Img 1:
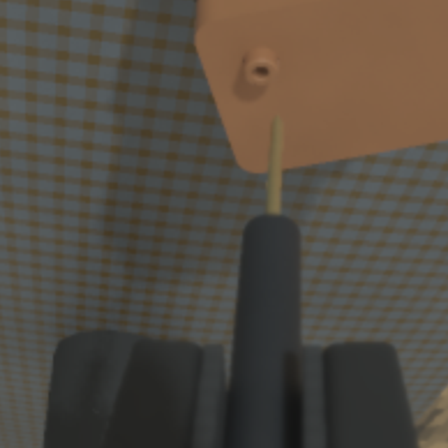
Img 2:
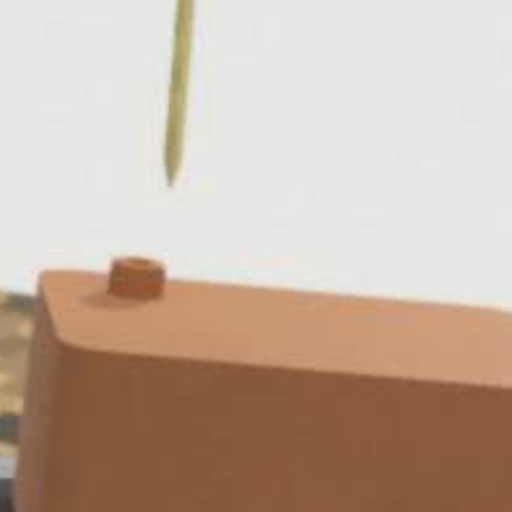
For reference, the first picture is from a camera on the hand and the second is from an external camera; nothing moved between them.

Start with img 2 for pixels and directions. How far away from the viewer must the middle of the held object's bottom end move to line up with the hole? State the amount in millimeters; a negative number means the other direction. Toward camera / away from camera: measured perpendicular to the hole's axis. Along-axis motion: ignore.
2.4
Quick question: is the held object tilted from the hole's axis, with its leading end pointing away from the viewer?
no
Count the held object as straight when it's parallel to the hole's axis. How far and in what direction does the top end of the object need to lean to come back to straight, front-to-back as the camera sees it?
16° toward the camera
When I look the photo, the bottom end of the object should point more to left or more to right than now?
left
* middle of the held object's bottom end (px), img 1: (277, 115)
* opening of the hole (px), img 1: (260, 73)
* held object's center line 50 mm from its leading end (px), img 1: (269, 287)
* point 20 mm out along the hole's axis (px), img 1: (264, 146)
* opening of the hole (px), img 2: (139, 261)
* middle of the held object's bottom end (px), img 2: (170, 189)
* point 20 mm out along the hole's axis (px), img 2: (160, 100)
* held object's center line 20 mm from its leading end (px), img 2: (184, 24)
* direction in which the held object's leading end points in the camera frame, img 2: [-0.07, 0.99, 0.12]
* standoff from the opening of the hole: 9.8 mm
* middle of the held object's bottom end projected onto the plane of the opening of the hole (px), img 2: (159, 267)
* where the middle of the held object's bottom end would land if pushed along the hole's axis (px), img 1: (275, 81)
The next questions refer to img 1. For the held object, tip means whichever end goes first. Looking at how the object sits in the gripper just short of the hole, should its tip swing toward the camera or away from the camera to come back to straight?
Its tip should swing 16° toward the camera.
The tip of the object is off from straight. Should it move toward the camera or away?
toward
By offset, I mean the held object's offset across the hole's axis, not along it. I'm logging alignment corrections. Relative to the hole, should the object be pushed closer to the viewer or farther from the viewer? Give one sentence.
It should be pushed closer to the viewer.
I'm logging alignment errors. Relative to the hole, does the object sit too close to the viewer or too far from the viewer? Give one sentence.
It sits too far from the viewer.
